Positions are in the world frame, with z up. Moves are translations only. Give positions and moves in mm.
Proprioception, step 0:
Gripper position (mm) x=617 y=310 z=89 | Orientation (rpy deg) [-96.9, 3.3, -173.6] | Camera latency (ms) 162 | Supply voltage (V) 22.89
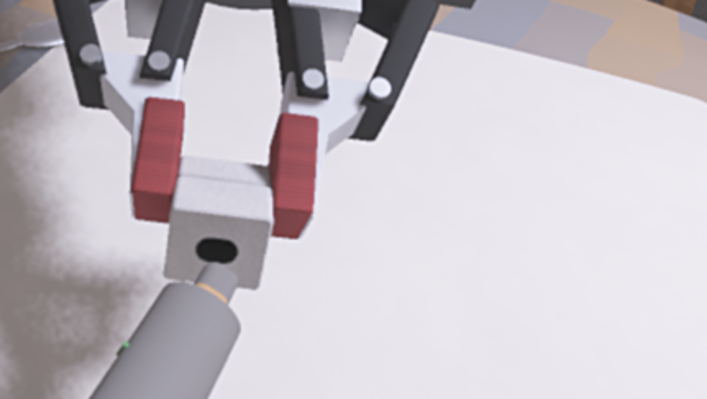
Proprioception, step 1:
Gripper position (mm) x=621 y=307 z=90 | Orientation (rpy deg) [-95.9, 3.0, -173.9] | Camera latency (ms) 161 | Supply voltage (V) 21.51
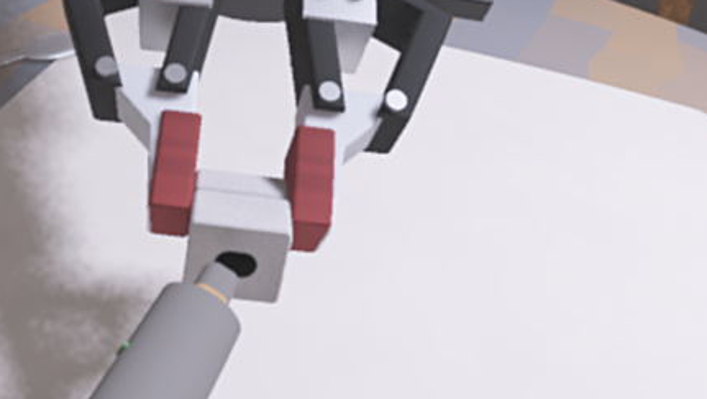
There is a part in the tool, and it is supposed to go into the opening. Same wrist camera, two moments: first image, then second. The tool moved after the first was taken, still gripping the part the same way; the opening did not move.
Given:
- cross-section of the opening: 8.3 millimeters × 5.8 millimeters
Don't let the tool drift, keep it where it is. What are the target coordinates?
x=621 y=307 z=90
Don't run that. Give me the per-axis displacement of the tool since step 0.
x=4 y=-3 z=1
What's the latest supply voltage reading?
21.51 V
